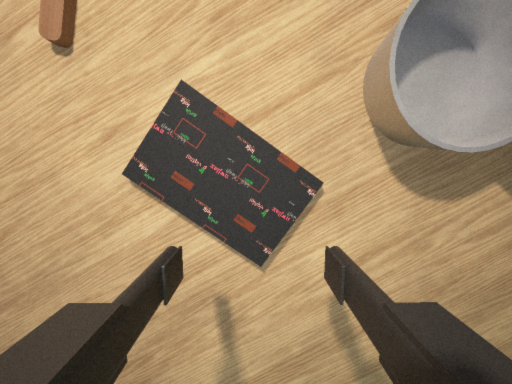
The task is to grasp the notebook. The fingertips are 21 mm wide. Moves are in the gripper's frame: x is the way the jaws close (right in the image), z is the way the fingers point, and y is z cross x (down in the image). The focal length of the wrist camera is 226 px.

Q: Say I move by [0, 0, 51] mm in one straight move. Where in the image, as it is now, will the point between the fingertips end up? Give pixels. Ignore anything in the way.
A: [253, 235]

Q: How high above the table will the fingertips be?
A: 28 mm

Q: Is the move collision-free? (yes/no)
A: yes

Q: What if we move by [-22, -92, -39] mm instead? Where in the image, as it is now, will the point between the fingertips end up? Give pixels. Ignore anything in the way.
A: [197, 79]

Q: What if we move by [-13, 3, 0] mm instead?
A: [233, 267]

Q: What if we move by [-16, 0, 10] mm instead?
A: [228, 255]

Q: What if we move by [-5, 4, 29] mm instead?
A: [246, 249]

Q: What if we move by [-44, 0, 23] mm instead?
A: [192, 247]

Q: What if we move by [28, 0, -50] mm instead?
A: [325, 318]

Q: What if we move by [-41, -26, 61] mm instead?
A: [206, 202]

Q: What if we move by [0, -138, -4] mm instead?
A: [254, 9]
